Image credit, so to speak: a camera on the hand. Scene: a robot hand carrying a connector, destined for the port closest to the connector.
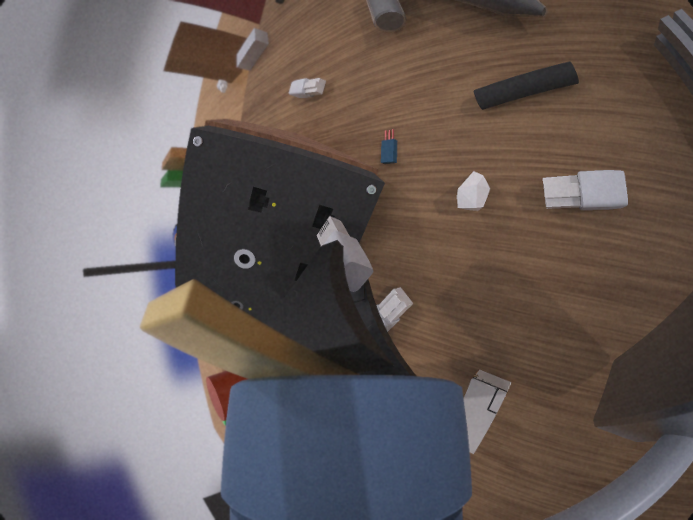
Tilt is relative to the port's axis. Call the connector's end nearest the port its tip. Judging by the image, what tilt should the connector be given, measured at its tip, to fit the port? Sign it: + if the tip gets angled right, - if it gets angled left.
9°
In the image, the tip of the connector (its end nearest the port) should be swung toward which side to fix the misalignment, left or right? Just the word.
right
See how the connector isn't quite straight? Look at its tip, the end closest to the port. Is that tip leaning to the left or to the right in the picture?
Left
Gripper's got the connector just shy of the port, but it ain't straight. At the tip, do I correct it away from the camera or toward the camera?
Away
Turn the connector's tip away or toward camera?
away
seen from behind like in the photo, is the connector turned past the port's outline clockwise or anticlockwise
clockwise
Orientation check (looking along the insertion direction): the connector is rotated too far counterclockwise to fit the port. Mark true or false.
False
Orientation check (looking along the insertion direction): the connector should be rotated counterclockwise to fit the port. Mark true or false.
True
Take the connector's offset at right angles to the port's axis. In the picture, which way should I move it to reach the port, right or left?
left
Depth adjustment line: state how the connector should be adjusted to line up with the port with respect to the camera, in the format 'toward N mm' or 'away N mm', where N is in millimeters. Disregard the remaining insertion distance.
toward 1.3 mm
